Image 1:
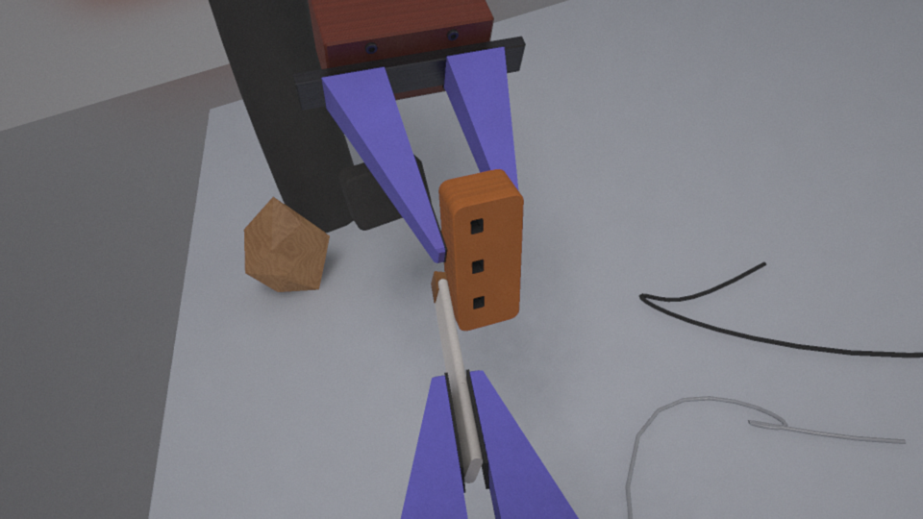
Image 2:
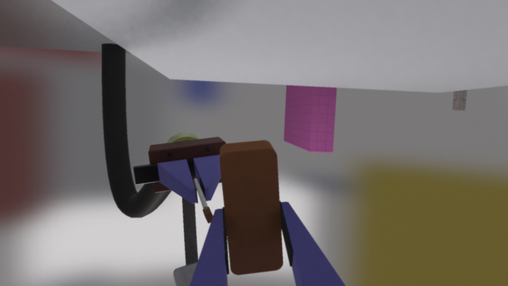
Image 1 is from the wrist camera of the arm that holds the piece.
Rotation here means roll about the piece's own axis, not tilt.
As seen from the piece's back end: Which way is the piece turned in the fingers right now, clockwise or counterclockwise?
clockwise
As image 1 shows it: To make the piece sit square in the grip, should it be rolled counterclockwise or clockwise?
counterclockwise
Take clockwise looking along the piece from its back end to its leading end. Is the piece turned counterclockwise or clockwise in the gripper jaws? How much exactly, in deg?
clockwise, 16.8°
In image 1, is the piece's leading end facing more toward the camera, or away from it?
away
